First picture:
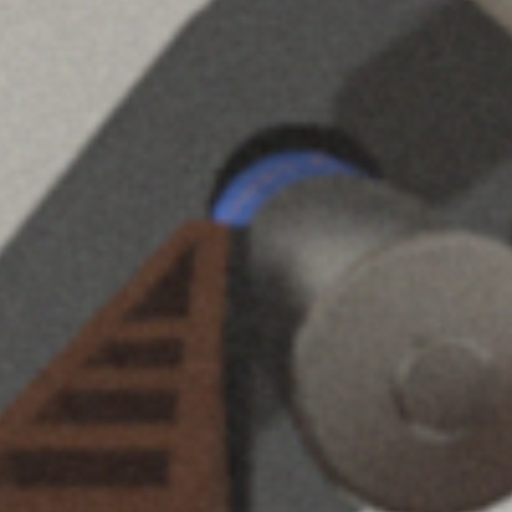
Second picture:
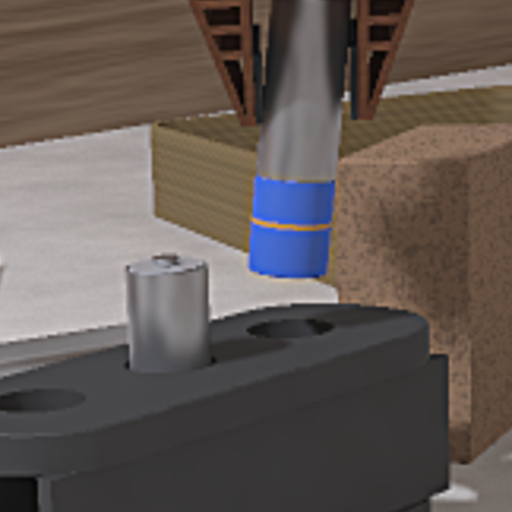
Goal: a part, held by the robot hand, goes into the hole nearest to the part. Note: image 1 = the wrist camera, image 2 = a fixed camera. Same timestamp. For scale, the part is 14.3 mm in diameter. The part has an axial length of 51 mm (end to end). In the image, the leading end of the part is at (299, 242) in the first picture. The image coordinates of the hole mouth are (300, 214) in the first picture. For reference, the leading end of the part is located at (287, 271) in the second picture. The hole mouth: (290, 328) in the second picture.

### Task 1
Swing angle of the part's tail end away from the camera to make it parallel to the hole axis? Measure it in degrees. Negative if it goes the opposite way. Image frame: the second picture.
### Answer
0
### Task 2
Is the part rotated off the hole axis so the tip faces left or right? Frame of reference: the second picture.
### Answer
left
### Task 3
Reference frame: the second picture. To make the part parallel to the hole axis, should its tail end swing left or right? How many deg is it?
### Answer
left, 7 degrees
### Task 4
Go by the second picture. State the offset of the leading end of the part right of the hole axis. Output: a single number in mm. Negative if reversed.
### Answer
-0.3
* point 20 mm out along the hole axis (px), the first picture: (305, 245)
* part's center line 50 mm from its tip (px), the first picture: (441, 383)
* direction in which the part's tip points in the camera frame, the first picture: [-0.11, -0.18, 0.98]
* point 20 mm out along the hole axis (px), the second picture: (287, 220)
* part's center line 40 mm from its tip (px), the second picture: (307, 49)
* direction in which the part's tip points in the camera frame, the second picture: [-0.04, 0.96, 0.29]
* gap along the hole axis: 10.8 mm
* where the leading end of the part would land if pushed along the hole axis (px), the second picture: (288, 329)
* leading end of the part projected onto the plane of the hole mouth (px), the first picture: (296, 225)
